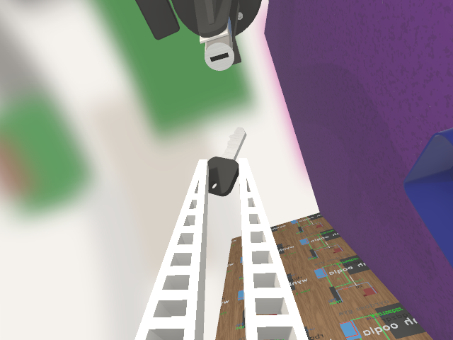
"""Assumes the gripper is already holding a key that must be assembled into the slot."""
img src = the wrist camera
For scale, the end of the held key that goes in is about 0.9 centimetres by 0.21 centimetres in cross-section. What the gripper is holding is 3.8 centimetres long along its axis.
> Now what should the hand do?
Tilt the key's tail end 25° right and 19° toward the camera, pivoting on its leading end. Roll it 8° clockwise, as seen from its tail end. Move the key 9 mm left and 27 mm toward the camera. Then guide it straight in.
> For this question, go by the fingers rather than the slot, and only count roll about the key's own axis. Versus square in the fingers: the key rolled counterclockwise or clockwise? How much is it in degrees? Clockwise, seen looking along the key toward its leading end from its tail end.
counterclockwise, 26°
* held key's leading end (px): (240,128)
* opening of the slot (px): (219,57)
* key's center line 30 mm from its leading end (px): (217,178)
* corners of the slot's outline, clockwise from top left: (209,57), (227,52), (229,56), (211,61)
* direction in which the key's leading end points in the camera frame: [0.39, -0.87, 0.30]
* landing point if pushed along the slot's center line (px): (238,100)
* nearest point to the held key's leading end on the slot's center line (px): (219,84)
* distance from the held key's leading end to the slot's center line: 29 mm
